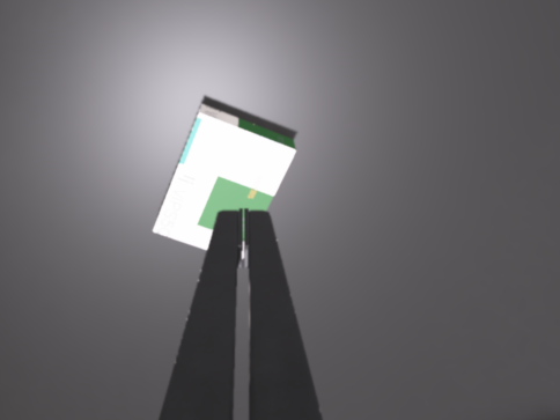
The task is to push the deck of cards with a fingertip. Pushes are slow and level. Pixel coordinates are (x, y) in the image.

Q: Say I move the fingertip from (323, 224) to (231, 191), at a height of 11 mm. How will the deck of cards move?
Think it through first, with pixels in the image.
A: In the image, it goes mostly left.
The center of mass is at (222, 186).
The push's line passes through the center of mass.
Pushing left, through the center of mass, slides it with almost no turn.
Answer: It slides along with almost no turn.
